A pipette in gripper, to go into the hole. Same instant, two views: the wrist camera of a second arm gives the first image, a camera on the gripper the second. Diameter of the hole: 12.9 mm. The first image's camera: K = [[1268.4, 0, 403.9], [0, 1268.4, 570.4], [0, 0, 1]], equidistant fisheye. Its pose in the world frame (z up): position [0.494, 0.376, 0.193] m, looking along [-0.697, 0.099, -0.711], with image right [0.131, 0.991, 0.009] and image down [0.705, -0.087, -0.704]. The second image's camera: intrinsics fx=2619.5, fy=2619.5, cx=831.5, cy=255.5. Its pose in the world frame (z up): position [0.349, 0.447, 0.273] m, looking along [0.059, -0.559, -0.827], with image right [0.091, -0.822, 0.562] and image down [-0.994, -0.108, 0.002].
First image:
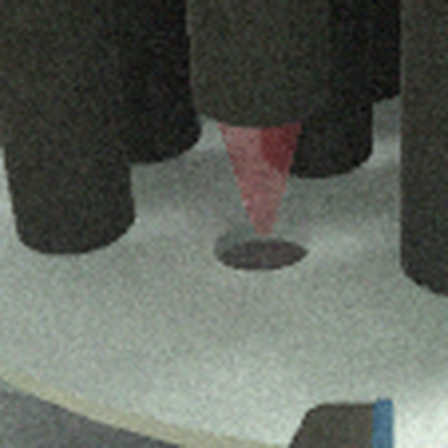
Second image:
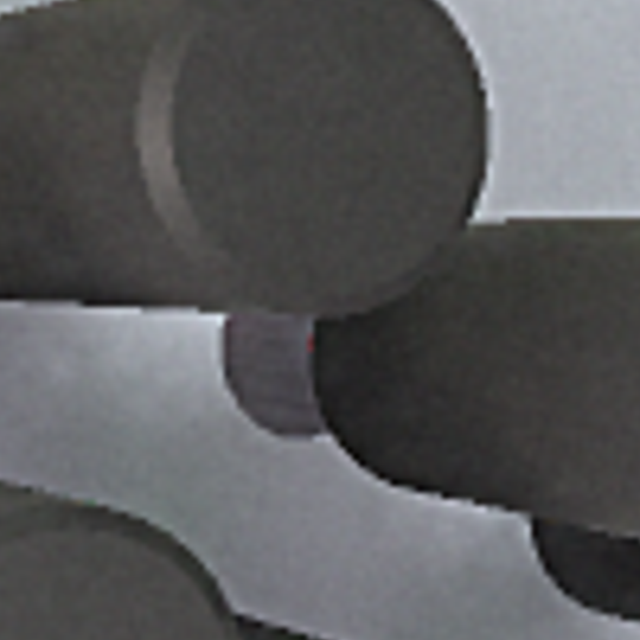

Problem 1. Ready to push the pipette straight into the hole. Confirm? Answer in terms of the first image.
Yes. It's lined up and straight, so guide it straight in.
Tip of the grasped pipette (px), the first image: (262, 232)
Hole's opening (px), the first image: (262, 245)
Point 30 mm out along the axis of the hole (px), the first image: (249, 30)
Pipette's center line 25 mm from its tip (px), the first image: (259, 52)
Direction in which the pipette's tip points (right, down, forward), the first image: [-0.04, 0.71, 0.70]
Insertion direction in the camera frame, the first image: [-0.01, 0.70, 0.71]
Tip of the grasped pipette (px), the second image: (323, 344)
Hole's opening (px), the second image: (312, 346)
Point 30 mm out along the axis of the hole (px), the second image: (519, 361)
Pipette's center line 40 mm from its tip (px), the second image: (598, 372)
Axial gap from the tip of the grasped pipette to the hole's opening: 2.1 mm
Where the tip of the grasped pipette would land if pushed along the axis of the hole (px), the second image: (310, 343)
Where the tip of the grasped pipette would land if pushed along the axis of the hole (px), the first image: (263, 246)
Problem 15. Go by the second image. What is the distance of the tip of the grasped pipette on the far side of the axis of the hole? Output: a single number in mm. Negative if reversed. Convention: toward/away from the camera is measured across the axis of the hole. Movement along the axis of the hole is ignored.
-0.1
